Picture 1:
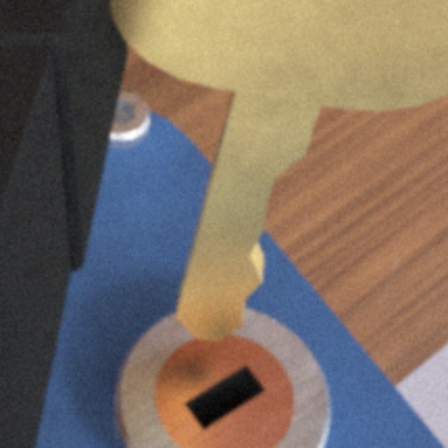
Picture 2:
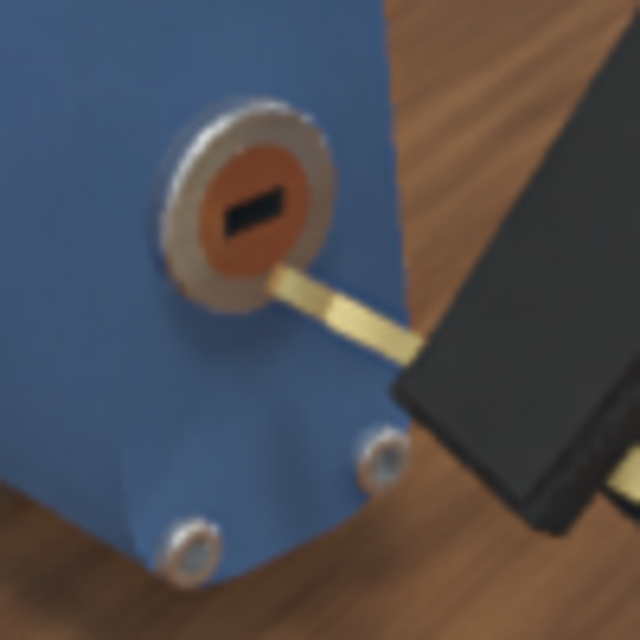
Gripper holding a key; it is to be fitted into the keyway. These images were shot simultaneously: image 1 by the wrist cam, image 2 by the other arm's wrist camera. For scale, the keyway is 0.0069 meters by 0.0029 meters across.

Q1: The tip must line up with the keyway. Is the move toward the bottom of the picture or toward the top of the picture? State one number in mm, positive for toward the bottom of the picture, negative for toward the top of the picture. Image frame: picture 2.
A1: -4
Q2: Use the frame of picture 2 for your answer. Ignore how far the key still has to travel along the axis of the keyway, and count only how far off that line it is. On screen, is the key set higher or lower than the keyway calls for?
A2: lower
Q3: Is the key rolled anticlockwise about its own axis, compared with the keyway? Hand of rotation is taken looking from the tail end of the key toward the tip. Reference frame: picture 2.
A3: No
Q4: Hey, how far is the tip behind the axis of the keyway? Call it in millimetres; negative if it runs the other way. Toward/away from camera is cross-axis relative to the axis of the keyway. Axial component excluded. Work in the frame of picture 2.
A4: 3
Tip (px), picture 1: [208, 327]
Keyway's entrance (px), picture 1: [225, 397]
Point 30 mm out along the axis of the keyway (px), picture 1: [292, 193]
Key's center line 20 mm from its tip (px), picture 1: [248, 192]
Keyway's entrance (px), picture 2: [254, 211]
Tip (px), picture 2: [278, 279]
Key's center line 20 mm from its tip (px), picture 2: [431, 361]
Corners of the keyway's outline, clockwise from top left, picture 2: [221, 209], [283, 183], [286, 214], [224, 240]
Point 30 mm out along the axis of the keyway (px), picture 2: [485, 333]
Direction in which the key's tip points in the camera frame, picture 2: [-0.75, -0.44, 0.50]
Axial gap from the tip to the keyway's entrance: 4 mm
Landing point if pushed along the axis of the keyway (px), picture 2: [251, 264]
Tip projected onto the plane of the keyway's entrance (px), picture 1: [201, 350]
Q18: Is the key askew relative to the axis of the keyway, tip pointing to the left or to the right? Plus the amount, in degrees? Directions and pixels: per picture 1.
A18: 0 degrees
